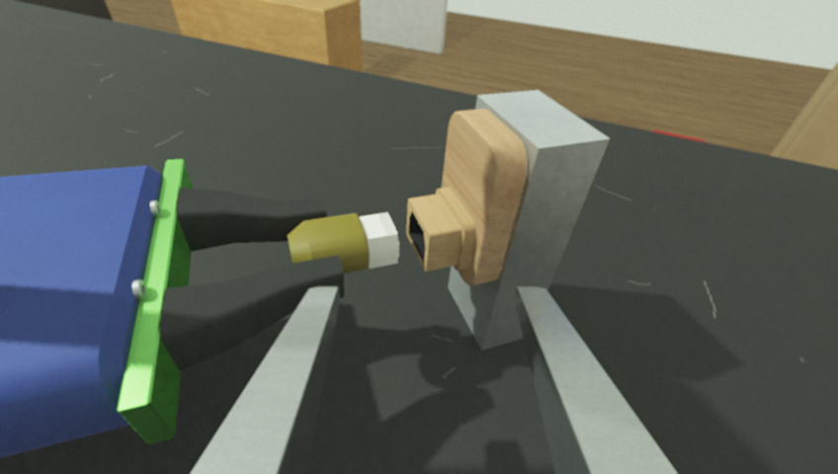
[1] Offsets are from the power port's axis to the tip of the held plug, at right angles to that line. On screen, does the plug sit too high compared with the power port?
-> Yes

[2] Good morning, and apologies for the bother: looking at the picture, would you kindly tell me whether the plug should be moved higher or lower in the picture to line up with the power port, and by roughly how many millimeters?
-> Lower, by 1 mm
